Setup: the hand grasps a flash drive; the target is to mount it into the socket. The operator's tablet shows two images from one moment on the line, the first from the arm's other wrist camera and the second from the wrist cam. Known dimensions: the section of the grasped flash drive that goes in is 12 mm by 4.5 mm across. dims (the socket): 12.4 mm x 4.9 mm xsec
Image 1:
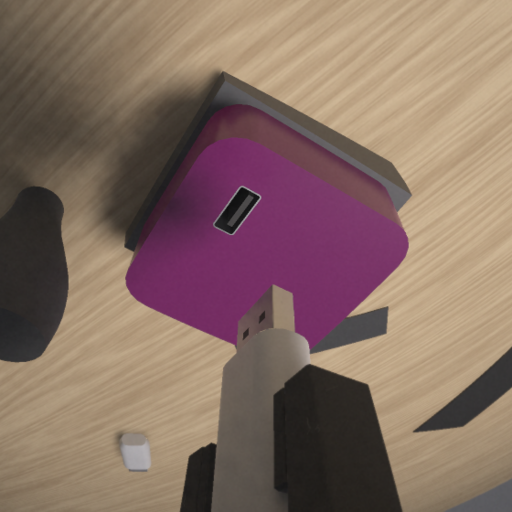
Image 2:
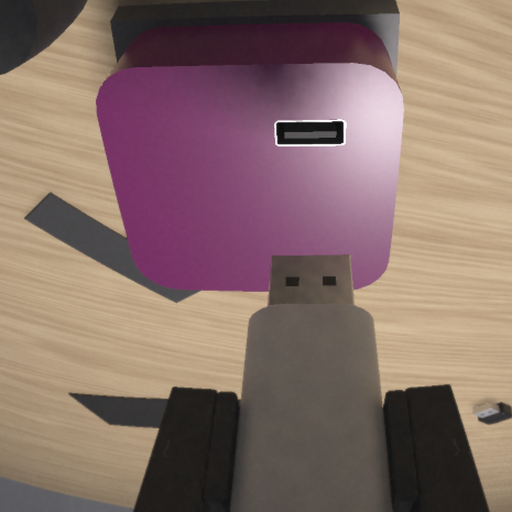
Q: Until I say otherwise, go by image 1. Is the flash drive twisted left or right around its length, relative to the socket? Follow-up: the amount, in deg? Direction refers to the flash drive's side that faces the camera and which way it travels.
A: 0°

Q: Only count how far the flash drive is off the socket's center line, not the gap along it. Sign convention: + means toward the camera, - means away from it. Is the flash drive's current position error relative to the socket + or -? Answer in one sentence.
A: The error is -.

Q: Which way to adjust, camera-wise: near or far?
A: Near.

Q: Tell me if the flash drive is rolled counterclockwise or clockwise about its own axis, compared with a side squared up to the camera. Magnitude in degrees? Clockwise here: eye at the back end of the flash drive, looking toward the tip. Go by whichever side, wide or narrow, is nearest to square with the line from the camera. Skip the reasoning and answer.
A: clockwise, 33°
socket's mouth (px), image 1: [236, 211]
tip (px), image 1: [264, 307]
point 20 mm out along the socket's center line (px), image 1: [231, 269]
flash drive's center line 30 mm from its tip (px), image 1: [264, 452]
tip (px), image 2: [310, 264]
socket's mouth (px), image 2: [310, 133]
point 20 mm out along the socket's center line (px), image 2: [311, 201]
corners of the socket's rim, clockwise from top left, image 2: [276, 122], [344, 121], [343, 143], [277, 144]
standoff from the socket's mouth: 26.1 mm
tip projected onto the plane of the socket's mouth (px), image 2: [309, 167]
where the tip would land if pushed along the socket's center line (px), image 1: [264, 226]

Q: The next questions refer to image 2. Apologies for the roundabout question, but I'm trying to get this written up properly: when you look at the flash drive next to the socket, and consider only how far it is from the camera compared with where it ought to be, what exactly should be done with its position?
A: Move it closer to the camera

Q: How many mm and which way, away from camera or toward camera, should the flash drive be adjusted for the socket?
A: 7.7 mm toward the camera.
